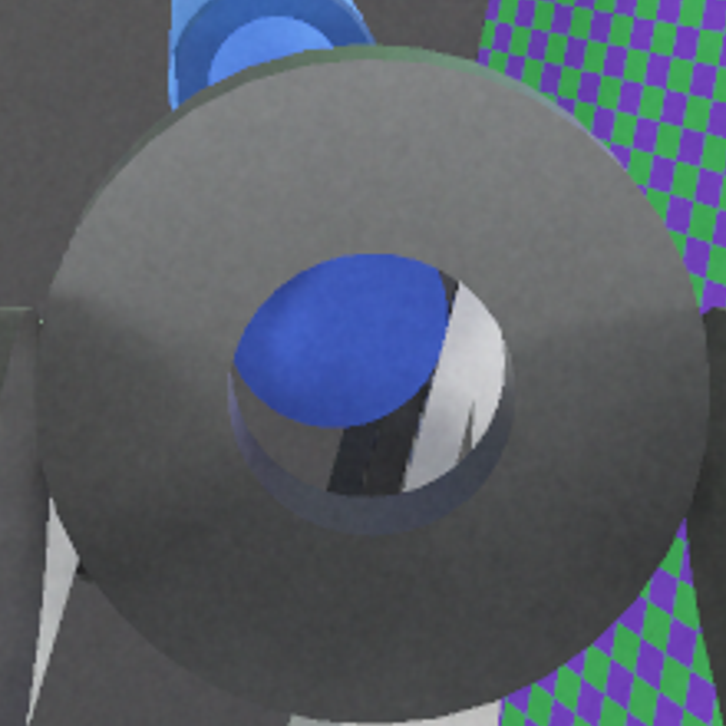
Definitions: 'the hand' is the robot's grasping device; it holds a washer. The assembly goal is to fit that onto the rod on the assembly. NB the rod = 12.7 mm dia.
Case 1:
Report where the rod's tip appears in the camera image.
(336, 318)
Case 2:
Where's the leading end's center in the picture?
(367, 363)
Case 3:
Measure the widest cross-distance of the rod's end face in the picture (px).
223 px
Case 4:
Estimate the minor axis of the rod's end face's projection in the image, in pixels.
217 px
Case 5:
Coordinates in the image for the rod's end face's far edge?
(365, 423)
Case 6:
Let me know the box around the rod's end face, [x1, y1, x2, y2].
[225, 208, 447, 427]
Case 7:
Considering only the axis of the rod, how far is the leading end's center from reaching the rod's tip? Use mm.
1.5 mm
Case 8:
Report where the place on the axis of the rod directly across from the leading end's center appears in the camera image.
(339, 327)
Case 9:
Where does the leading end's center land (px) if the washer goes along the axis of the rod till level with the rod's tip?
(364, 353)
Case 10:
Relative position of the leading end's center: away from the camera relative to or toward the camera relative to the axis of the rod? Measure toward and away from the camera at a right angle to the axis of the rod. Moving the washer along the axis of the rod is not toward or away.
Away
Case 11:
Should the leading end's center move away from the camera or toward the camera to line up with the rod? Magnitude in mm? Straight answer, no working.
Toward, 2.4 mm
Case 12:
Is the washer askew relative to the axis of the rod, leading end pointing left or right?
Right
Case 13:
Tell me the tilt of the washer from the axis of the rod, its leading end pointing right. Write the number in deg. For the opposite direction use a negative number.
3
